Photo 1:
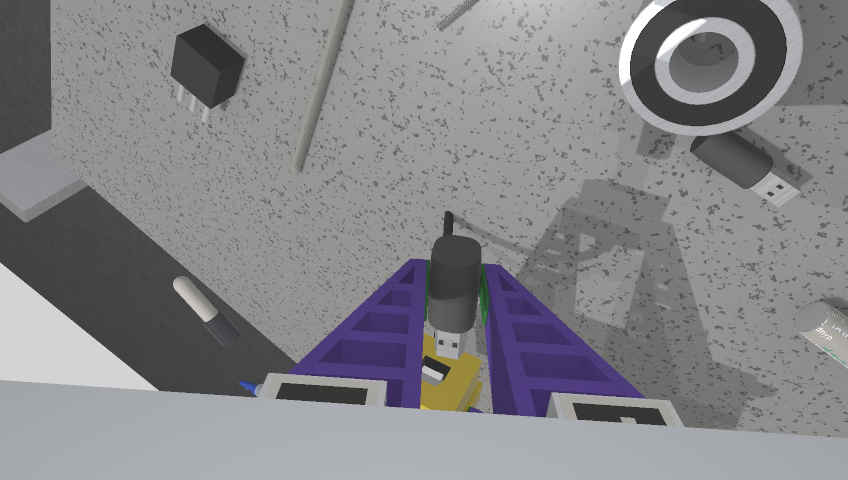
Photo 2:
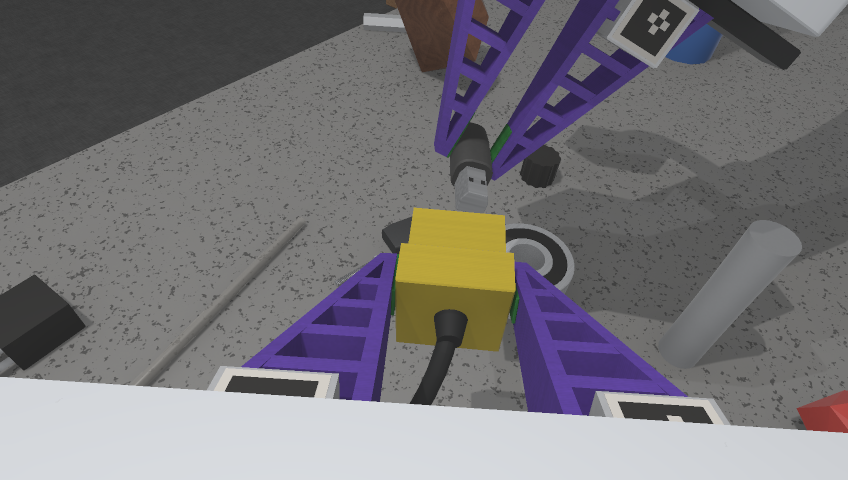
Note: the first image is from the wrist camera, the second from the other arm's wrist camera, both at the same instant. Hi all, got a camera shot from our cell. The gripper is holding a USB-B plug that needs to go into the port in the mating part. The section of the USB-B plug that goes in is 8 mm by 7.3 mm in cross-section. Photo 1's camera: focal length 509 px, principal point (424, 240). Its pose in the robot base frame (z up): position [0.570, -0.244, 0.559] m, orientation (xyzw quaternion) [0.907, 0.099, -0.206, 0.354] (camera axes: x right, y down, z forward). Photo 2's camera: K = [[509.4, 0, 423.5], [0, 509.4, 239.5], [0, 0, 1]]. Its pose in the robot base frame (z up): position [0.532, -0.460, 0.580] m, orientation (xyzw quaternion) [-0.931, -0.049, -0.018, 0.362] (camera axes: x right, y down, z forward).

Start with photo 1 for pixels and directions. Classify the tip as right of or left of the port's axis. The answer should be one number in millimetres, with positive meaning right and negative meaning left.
4.0
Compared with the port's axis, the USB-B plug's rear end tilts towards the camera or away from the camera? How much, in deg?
Away, 4 deg
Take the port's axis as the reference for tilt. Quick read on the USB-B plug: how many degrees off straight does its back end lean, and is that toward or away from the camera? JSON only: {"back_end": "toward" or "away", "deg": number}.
{"back_end": "away", "deg": 4}
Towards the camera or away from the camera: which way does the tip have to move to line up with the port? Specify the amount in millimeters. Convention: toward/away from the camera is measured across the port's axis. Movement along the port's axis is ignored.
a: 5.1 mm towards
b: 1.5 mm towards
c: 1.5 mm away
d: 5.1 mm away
c
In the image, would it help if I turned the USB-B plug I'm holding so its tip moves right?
No
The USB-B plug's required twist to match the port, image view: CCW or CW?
CW
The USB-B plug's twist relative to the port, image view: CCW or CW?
CCW
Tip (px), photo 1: (449, 347)
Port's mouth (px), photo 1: (432, 371)
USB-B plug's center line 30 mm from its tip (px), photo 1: (455, 262)
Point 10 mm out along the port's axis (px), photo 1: (434, 351)
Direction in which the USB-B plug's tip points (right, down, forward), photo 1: [-0.01, 0.78, 0.62]
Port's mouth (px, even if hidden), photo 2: (455, 241)
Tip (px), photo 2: (473, 203)
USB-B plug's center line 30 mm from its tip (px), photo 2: (469, 143)
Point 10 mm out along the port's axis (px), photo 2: (457, 214)
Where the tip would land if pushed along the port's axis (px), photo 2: (472, 243)
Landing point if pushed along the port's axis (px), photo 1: (445, 377)
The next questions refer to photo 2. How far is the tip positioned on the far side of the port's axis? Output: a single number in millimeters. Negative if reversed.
0.3
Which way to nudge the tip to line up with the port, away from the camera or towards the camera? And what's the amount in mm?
Towards, 0.3 mm
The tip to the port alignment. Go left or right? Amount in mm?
Left, 4.3 mm
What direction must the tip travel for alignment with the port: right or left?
Left
